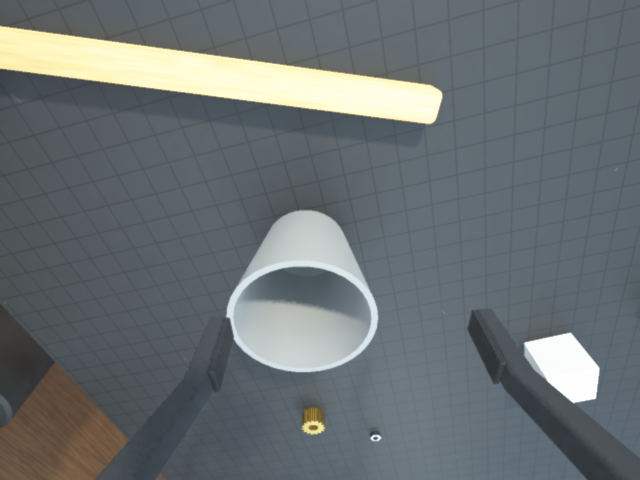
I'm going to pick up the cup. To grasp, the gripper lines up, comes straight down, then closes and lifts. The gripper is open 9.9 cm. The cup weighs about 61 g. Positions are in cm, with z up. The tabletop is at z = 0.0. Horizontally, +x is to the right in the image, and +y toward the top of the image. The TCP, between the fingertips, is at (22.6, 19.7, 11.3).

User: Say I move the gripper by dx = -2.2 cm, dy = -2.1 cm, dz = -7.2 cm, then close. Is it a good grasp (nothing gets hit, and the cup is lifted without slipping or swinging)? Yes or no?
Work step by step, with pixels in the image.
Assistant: Open fingertips: (224, 266) and (384, 261)
Their height above the table: 4.1 cm
Way in: clear.
The fingers overlap it by 3.7 cm from their tips.
Width at the pads: 7.5 cm
Once gripped, the pads press on it about 15° from head-on.
Weight: about 61 g
Center of mass: (304, 275), 1.2 cm horizontally from the middle of where it's gripped
The pads can hold that.
Answer: Yes

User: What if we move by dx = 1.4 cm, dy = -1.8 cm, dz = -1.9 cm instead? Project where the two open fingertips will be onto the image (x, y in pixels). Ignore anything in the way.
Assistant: (272, 325) and (475, 319)

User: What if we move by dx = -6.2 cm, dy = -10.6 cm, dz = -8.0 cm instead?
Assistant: (188, 352) and (318, 348)

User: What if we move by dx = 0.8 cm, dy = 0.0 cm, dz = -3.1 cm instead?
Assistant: (260, 280) and (461, 274)
